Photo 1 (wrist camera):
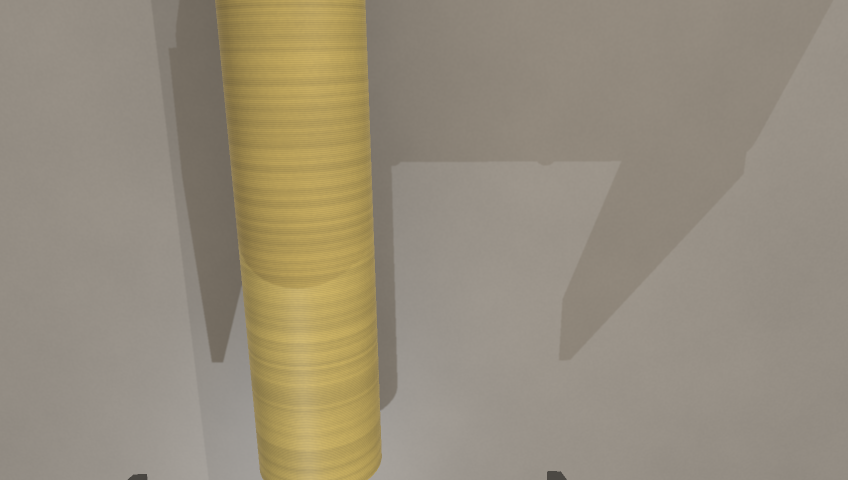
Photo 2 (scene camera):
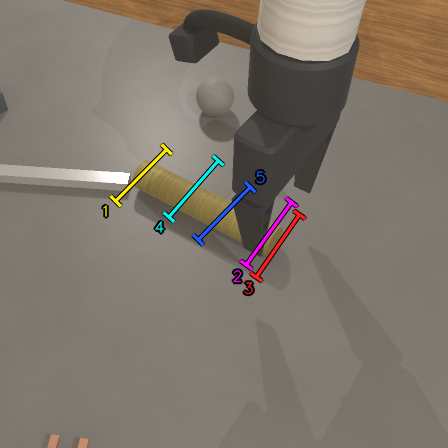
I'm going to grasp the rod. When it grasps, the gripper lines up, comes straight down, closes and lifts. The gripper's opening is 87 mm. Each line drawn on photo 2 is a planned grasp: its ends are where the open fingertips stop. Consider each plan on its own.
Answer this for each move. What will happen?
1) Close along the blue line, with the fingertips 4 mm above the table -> It's held firmly, and lifts cleanly.
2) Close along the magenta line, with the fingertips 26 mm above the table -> It slips out of the fingers as they lift.
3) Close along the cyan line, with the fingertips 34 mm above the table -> The fingers miss it, and close on air.
